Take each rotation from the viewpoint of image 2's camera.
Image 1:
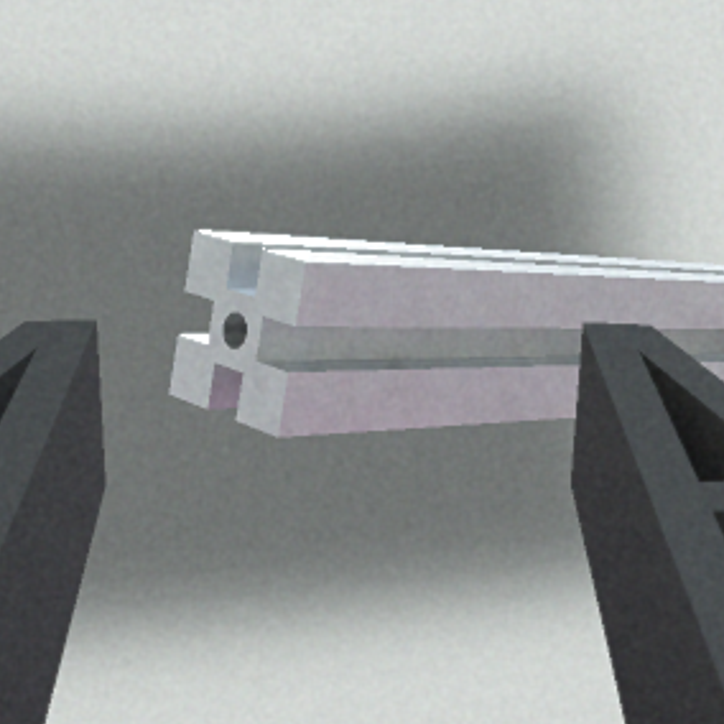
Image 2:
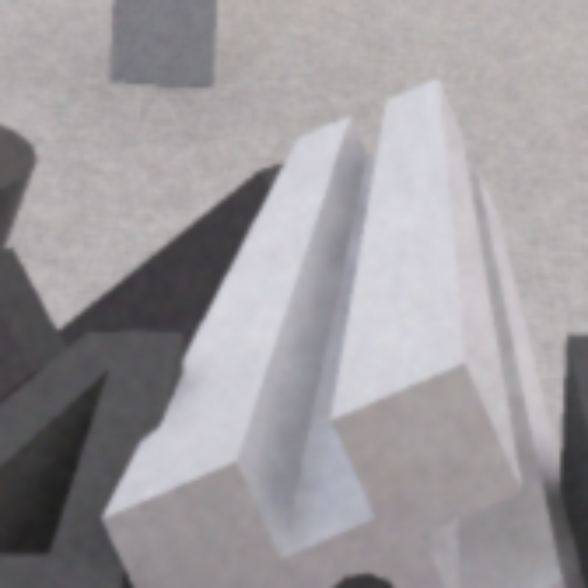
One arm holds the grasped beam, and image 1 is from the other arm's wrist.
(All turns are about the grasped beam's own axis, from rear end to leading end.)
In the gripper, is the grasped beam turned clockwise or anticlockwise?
anticlockwise
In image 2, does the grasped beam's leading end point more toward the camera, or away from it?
away
